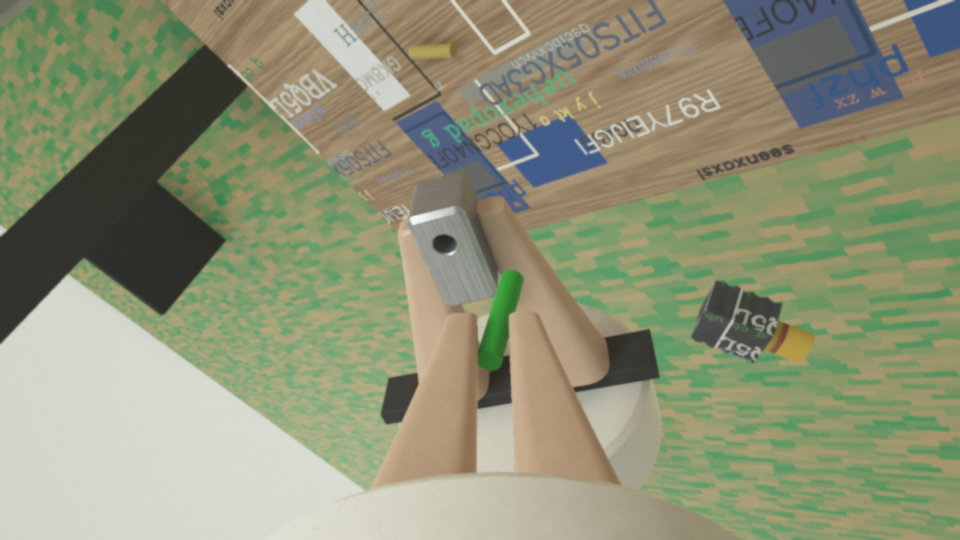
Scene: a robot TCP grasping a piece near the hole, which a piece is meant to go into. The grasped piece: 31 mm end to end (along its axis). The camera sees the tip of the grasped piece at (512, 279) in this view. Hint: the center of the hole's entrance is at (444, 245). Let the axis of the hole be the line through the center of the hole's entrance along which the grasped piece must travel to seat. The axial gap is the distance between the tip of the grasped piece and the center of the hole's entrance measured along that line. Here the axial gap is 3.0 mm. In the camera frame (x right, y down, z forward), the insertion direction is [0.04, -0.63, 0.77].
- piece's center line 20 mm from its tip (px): (497, 329)
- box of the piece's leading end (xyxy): [501, 269, 523, 288]
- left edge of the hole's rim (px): (432, 244)
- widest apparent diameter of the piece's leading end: 23 px
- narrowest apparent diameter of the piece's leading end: 18 px
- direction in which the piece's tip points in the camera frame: [0.21, -0.59, 0.78]
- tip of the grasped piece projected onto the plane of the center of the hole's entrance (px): (512, 271)
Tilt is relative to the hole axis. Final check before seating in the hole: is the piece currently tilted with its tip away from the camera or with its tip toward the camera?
It is tilted with its tip 2° away from the camera.
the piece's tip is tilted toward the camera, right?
no
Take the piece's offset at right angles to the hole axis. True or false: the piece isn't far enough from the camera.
False
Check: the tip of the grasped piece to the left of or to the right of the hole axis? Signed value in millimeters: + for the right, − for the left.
17.9
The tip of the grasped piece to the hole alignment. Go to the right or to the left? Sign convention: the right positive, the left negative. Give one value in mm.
-17.9
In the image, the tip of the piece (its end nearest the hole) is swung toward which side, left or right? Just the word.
right
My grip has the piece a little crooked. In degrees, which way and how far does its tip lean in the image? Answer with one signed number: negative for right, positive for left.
-10°
